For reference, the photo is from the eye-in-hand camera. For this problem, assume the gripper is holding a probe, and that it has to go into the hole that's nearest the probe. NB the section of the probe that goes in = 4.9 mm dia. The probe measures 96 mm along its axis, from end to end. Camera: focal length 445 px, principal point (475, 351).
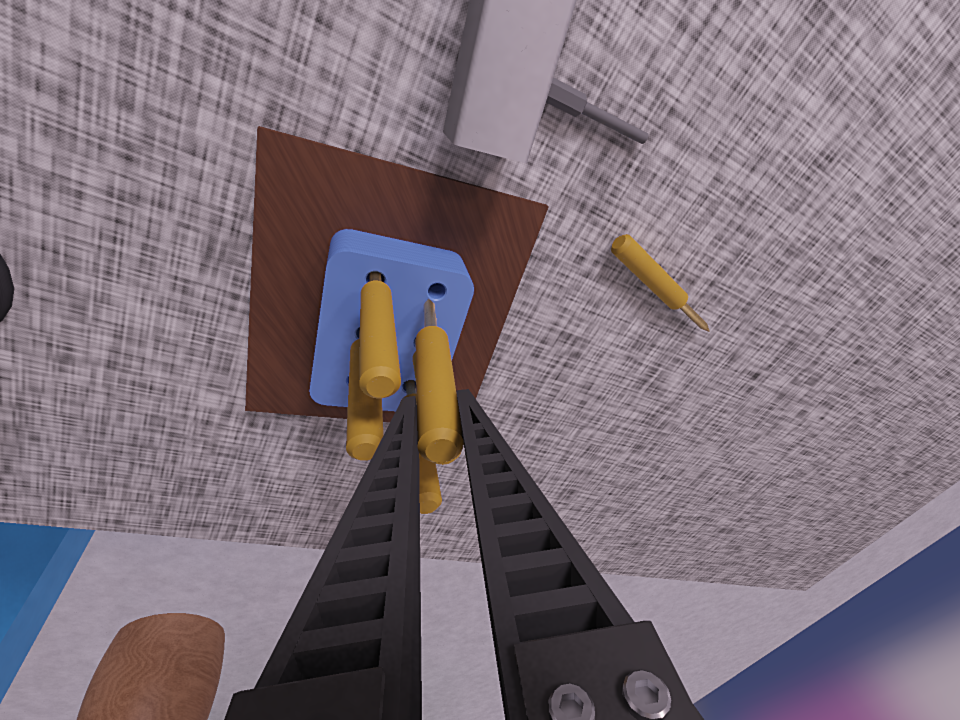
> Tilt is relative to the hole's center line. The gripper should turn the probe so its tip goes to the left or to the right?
So the tip goes to the left.
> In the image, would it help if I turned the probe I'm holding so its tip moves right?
No
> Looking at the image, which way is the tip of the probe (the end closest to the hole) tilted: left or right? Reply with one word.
right
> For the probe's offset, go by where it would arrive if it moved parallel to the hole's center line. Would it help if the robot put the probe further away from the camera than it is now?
No
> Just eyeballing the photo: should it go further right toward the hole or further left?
It should go further right.
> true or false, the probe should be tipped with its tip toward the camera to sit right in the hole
true
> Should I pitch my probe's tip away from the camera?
No.
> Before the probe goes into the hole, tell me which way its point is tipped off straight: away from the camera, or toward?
Away
